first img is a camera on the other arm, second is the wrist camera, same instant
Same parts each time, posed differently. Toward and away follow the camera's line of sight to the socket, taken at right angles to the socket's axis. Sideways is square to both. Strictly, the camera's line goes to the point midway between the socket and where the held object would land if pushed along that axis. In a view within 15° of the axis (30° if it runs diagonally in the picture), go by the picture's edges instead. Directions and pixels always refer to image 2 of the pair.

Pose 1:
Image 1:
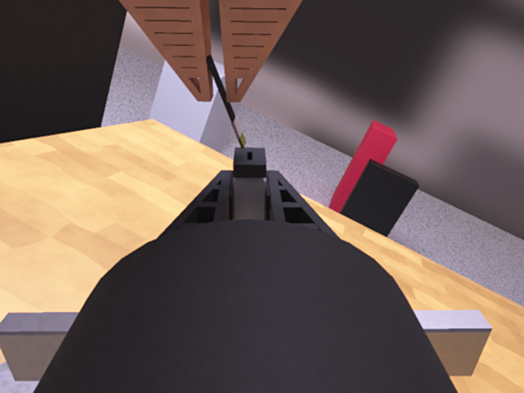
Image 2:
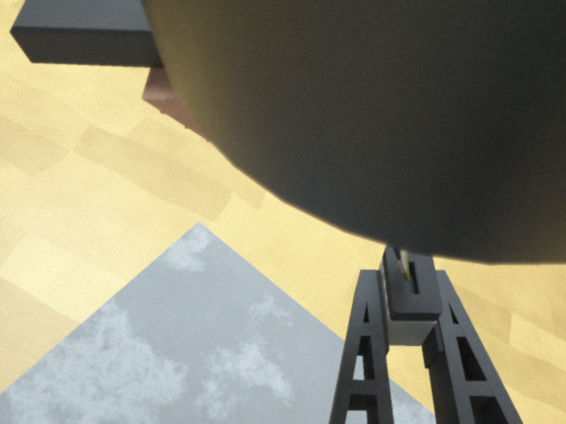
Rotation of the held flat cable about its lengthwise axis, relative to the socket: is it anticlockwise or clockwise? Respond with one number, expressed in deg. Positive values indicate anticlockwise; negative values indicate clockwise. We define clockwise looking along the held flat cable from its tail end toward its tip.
-5
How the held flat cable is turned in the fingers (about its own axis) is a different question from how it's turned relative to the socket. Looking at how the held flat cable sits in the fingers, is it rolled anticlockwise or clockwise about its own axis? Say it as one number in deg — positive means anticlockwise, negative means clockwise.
0
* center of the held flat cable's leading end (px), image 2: (406, 265)

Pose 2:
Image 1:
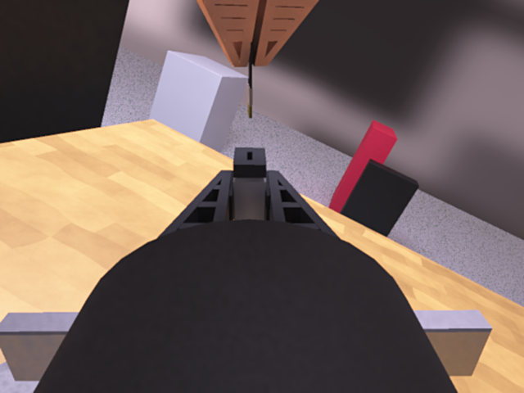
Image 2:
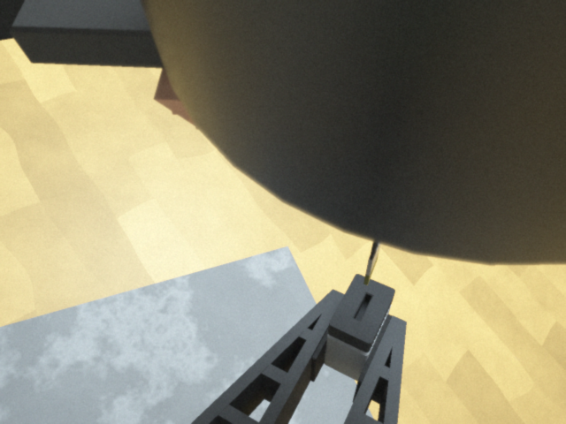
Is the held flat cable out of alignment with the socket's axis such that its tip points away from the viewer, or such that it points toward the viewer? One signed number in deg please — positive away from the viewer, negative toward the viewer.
+2
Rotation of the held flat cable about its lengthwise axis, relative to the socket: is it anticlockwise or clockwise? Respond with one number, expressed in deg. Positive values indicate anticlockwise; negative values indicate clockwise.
+5
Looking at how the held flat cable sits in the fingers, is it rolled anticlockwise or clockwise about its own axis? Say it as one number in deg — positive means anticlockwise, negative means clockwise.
-18
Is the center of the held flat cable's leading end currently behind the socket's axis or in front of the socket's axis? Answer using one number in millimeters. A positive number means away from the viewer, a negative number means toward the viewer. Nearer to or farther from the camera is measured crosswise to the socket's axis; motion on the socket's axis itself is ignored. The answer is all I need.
+0.1
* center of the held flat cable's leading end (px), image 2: (370, 272)

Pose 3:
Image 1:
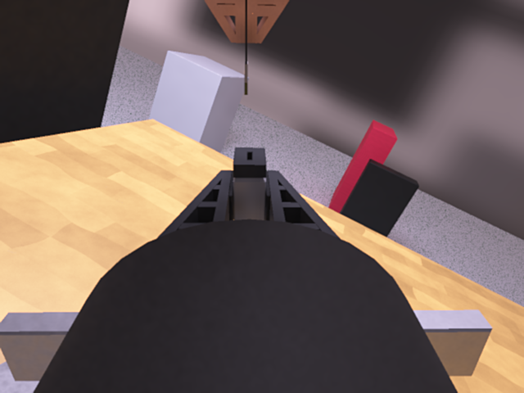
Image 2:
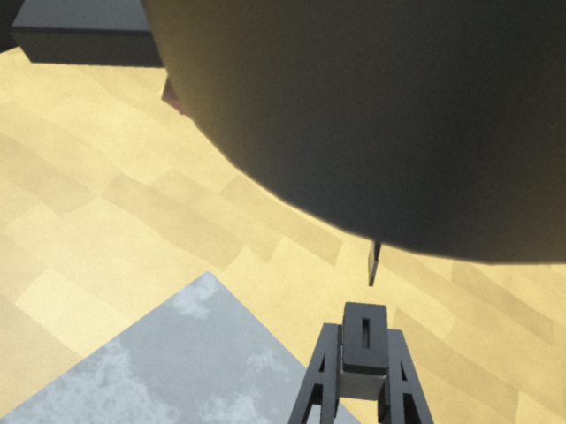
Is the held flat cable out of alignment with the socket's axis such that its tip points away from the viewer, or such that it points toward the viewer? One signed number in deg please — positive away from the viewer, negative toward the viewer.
0
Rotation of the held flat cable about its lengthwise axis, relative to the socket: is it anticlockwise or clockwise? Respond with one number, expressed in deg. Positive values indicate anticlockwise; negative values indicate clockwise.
+1
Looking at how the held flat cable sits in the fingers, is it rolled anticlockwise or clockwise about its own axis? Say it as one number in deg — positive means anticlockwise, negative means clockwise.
0
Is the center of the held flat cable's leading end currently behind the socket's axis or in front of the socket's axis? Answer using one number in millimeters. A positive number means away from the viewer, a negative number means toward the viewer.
+3.7
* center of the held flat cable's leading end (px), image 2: (370, 272)

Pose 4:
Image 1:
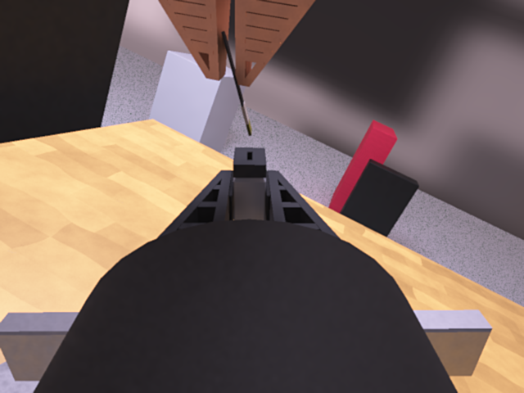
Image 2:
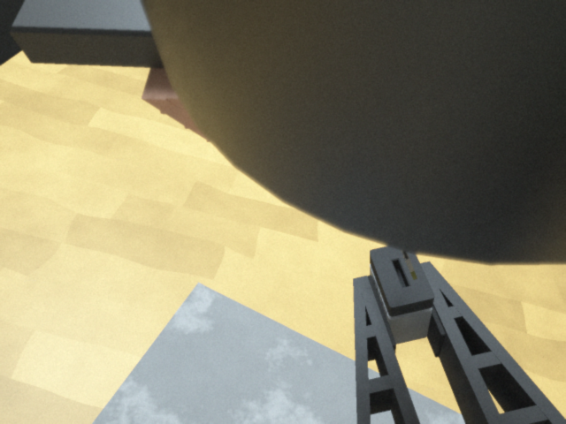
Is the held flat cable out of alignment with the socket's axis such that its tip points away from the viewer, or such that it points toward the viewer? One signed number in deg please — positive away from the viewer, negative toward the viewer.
+7
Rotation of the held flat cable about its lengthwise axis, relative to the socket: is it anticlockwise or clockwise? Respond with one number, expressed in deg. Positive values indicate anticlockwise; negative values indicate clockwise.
0
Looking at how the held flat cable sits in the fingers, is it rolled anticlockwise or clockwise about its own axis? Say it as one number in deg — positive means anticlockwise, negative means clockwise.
+16
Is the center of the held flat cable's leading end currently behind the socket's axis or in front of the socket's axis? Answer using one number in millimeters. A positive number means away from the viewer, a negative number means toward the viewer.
-4.5
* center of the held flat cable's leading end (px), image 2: (409, 265)

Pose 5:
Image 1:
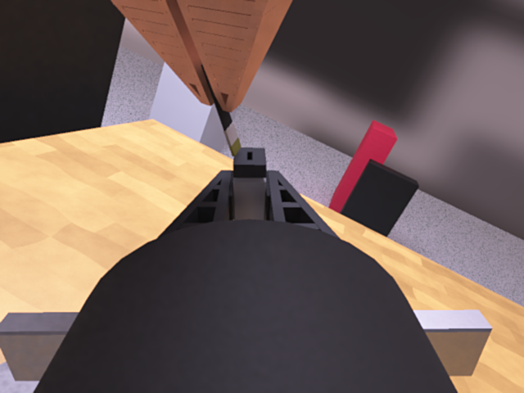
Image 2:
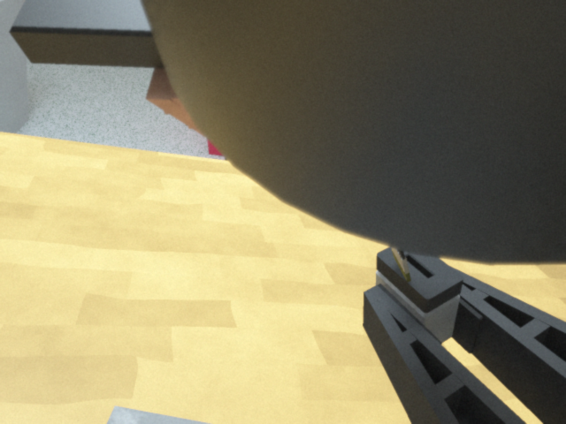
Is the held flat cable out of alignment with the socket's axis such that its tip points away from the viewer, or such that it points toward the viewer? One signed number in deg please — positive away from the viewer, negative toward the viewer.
+15
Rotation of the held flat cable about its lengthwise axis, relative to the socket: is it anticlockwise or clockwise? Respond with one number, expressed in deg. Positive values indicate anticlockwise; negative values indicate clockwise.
-17
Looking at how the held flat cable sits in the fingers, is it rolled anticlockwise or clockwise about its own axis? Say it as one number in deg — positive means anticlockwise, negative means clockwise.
+21
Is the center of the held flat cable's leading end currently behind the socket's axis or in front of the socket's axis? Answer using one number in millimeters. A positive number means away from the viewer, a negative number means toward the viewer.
-3.1
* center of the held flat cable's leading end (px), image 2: (402, 268)

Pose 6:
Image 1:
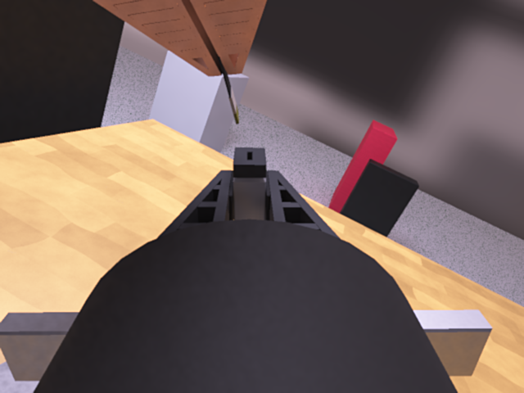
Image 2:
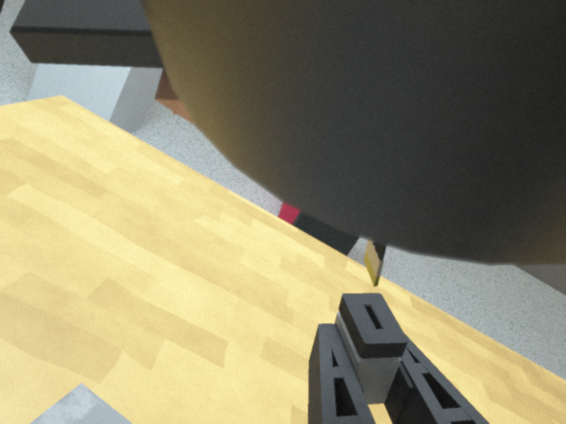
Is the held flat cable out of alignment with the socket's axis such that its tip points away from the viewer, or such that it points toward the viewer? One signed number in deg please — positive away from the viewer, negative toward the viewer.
+21
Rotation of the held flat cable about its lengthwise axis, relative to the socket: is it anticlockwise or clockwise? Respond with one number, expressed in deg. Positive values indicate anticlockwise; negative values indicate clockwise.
+1
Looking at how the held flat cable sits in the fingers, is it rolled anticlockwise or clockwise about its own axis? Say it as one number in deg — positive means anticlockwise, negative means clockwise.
+16
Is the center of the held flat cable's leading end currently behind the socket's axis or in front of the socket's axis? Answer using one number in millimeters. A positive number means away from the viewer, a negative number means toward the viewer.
-2.2
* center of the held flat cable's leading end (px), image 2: (370, 273)
